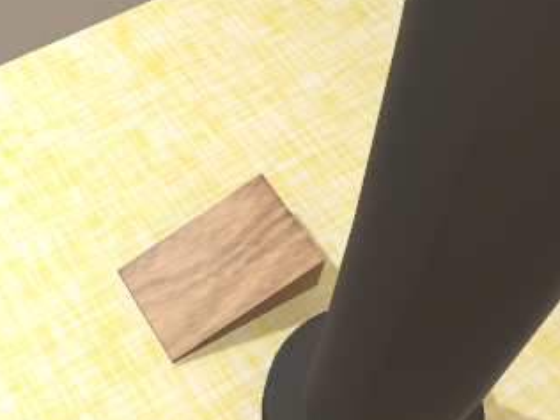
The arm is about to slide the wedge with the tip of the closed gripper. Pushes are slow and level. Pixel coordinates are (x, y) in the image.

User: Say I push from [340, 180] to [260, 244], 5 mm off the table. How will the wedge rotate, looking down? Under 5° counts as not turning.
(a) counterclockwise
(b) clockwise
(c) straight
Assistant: c
